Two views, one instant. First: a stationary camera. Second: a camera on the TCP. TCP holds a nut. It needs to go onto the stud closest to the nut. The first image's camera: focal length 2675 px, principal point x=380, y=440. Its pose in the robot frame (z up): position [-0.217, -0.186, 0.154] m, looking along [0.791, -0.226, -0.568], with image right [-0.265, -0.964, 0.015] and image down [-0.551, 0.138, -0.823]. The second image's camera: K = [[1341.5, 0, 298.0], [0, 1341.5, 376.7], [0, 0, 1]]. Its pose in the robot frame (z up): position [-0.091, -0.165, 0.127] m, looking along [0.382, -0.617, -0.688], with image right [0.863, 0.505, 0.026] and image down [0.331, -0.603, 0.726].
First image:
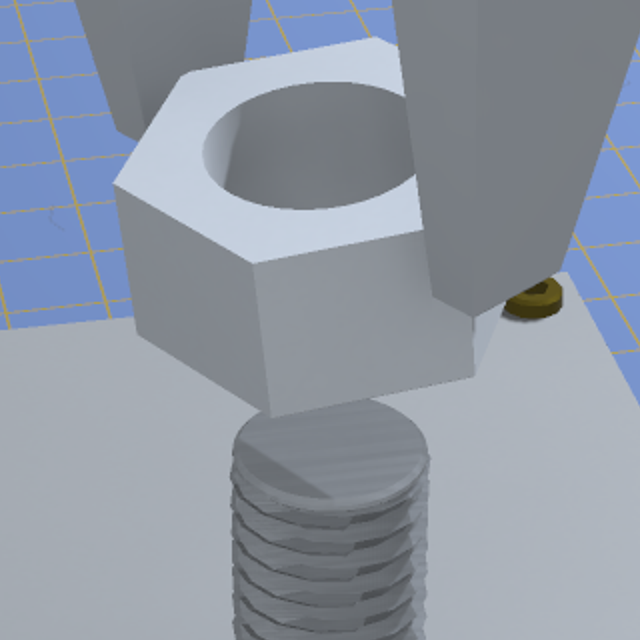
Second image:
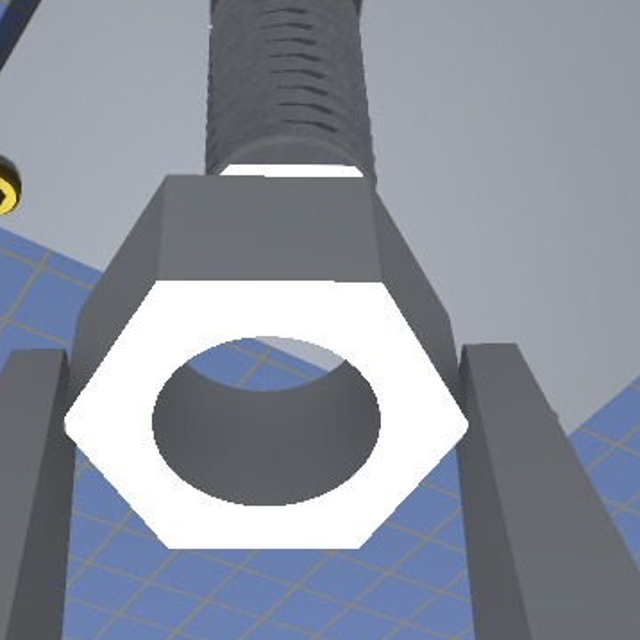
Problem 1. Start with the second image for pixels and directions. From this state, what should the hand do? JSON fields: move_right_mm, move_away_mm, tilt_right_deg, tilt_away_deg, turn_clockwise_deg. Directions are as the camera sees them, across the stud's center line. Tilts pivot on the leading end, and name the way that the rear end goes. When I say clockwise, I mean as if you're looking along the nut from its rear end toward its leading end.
{"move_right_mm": 2.4, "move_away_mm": 2.2, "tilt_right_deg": 0, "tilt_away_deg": 7, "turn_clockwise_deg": 0}
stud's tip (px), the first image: x=330, y=444
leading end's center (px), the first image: x=333, y=298
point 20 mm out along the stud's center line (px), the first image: x=331, y=223
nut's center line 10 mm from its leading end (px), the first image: x=322, y=185
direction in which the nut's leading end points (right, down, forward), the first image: [0.07, 0.77, 0.63]
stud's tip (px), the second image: x=290, y=209
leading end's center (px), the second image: x=264, y=312
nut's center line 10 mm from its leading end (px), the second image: x=266, y=393
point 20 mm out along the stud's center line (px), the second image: x=296, y=371
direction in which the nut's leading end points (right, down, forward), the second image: [-0.03, -0.64, 0.77]
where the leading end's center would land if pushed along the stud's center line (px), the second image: x=263, y=190
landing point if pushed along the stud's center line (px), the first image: x=332, y=468
